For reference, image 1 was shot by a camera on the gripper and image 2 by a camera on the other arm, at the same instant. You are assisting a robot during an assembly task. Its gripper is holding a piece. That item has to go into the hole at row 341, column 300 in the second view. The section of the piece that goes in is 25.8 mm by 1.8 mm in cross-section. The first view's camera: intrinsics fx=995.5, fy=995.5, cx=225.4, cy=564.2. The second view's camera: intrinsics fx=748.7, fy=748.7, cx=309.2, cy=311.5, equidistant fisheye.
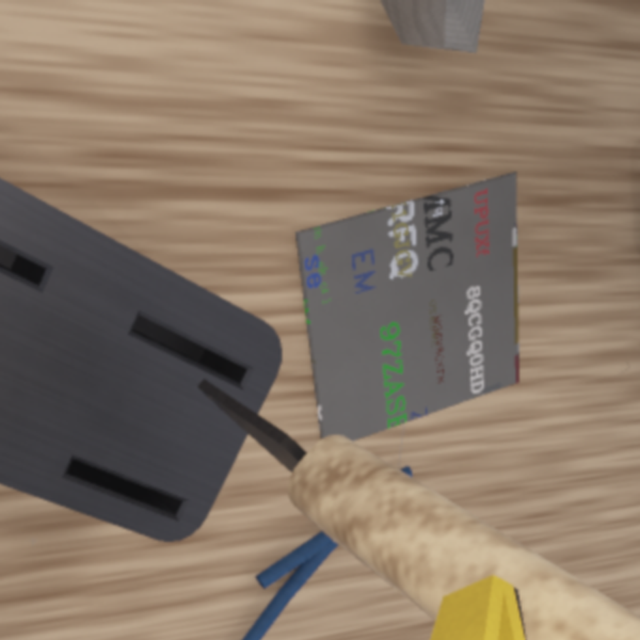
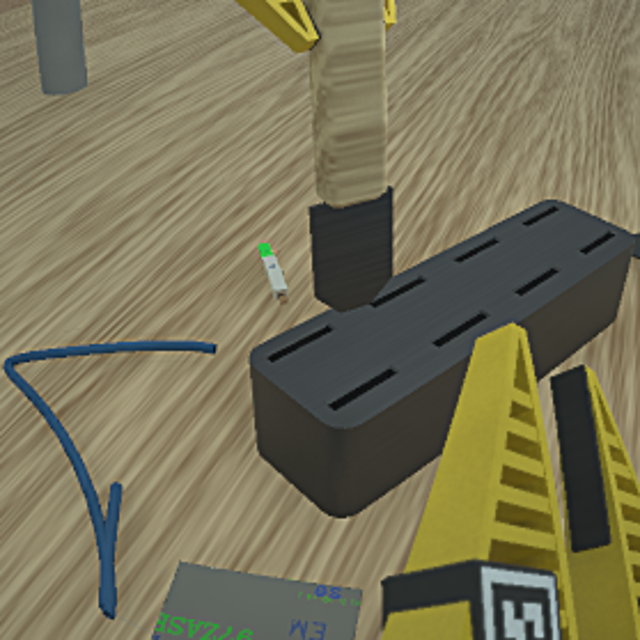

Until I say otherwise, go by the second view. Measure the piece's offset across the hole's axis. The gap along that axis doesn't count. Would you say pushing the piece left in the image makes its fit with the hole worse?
No
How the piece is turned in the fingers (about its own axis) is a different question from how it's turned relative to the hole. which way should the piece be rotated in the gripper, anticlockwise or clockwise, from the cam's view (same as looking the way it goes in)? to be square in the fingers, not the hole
anticlockwise
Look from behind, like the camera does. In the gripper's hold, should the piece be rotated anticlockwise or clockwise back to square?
It should be rotated anticlockwise by 11 degrees.
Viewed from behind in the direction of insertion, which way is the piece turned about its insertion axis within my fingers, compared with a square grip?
Clockwise
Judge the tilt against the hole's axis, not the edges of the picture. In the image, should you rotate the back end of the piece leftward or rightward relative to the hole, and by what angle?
Rightward, 2°
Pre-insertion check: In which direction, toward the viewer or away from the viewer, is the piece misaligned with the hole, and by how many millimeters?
Toward the viewer, 17.8 mm
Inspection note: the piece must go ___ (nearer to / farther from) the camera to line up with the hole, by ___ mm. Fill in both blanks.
Farther from, 17.8 mm
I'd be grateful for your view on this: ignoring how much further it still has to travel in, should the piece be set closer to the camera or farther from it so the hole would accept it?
farther
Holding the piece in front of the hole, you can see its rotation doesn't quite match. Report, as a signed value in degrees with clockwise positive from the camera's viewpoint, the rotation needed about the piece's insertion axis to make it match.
-15 degrees
